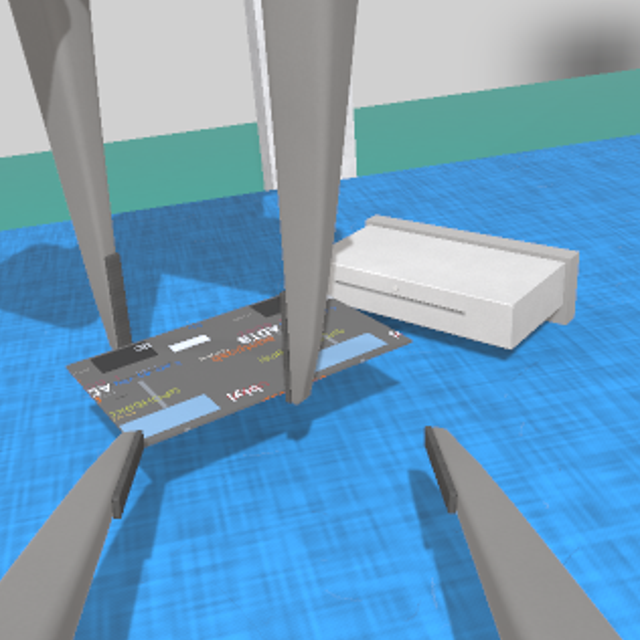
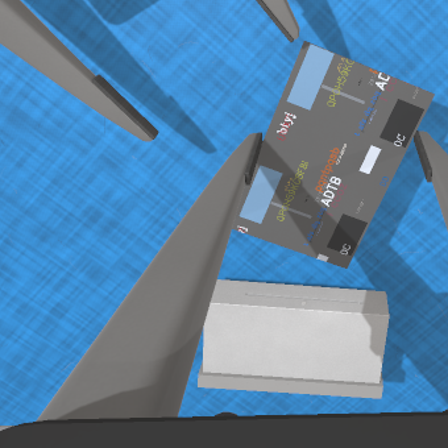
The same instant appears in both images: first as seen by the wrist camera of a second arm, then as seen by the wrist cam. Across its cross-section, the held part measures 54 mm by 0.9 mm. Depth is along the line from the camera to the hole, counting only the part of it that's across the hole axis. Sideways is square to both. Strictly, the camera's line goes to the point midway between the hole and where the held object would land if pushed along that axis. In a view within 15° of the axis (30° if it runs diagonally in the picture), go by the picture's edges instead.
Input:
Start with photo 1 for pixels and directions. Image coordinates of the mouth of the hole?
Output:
[396, 297]

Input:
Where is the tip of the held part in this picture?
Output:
[357, 311]

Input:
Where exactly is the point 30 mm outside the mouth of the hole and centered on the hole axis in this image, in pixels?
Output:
[345, 331]

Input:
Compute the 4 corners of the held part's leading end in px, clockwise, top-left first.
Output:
[312, 286], [409, 337], [409, 340], [312, 288]

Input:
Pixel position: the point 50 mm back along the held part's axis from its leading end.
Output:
[216, 361]

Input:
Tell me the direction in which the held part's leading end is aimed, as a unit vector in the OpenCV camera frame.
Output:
[0.84, -0.31, 0.44]

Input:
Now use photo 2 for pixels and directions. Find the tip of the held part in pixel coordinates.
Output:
[288, 248]

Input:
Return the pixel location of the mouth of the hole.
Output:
[304, 298]

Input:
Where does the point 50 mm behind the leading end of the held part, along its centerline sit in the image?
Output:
[333, 148]

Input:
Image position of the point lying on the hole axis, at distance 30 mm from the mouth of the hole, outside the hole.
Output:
[309, 242]

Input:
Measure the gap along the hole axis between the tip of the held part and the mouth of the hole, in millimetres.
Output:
34.0 mm

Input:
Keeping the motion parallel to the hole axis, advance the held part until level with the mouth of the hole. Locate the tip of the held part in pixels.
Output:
[283, 314]

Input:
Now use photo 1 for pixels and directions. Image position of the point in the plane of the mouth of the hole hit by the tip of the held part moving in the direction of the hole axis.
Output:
[416, 272]

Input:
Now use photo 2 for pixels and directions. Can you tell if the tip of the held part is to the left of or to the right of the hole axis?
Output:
left

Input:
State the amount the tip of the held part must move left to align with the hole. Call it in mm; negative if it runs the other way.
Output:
-9.0

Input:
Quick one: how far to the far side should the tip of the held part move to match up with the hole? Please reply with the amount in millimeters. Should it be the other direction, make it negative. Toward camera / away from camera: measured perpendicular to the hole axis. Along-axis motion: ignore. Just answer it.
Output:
11.0

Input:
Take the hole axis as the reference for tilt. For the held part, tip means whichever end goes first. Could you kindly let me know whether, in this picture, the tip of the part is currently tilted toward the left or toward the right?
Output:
The tip is tilted toward the left.

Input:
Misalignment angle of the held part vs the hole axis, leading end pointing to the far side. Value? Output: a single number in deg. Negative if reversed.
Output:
1

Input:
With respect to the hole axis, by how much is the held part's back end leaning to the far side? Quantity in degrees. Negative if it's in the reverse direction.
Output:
-1
